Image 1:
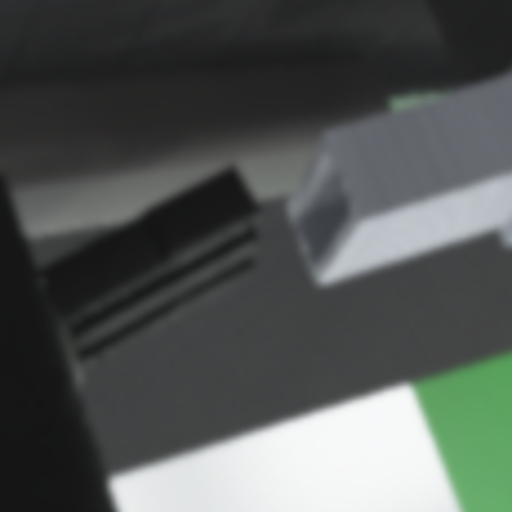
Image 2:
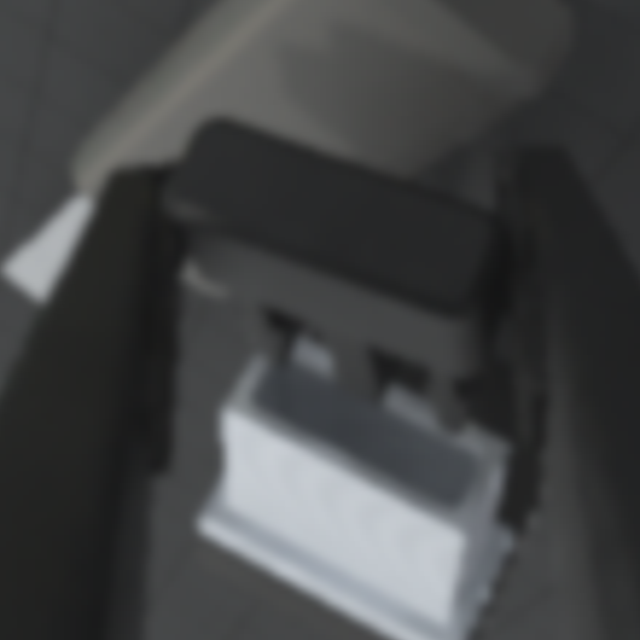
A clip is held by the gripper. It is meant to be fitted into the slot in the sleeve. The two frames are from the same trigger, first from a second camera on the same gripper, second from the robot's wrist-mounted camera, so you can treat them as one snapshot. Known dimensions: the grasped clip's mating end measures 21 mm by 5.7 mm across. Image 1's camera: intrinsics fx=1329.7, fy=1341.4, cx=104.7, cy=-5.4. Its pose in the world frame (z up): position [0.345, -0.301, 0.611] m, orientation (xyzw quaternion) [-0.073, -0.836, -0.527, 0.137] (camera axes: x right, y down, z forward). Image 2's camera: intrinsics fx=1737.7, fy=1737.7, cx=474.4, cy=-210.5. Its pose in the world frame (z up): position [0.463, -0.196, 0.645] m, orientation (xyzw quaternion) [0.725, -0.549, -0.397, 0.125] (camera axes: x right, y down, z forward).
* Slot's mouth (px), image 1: (320, 213)
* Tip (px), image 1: (245, 220)
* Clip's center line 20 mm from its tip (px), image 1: (74, 314)
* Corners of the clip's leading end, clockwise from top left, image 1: (233, 162), (264, 211), (256, 272), (229, 228)
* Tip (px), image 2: (373, 369)
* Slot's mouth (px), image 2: (366, 426)
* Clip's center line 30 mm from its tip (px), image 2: (339, 241)
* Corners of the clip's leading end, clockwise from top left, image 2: (290, 303), (484, 376), (461, 438), (264, 362)
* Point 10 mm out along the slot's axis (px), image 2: (370, 376)
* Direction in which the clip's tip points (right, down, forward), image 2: [0.04, 0.59, 0.81]
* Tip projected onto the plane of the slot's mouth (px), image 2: (370, 406)
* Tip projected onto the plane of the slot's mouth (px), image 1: (313, 199)
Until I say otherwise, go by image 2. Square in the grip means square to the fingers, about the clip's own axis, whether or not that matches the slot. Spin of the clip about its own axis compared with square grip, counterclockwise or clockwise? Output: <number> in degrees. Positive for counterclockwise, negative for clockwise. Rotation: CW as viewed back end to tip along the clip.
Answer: -25.4
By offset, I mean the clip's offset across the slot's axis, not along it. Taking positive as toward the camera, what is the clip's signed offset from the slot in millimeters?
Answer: -1.9 mm
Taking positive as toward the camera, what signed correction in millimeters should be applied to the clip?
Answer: +1.9 mm
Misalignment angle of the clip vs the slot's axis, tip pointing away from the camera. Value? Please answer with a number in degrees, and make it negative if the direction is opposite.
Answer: 8.6
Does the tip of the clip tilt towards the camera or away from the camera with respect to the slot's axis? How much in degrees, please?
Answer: Away, 8.6°
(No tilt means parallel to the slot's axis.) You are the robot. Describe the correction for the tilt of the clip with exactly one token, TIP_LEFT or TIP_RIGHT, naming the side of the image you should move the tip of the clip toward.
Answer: TIP_LEFT
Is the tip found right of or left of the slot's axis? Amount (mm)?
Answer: Right, 0.2 mm
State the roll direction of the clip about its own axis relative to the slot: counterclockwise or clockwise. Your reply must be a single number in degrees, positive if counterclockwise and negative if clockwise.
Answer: 5.0
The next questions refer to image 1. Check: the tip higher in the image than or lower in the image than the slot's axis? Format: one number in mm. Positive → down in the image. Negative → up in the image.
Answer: -1.6
